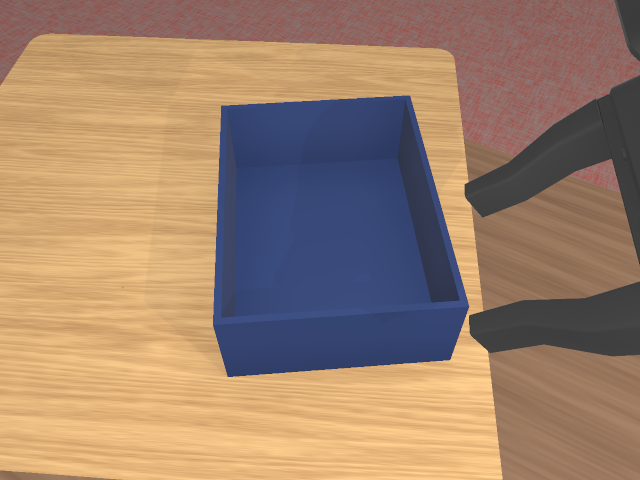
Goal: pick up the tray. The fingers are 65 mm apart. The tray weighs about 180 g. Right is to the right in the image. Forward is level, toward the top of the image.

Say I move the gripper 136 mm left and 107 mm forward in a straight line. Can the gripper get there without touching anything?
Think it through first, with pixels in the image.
Path of the gripper's tip: [476, 261] to [204, 110]
Height above the table: 103 mm to 103 mm
Nothing is in the way.
Answer: Yes
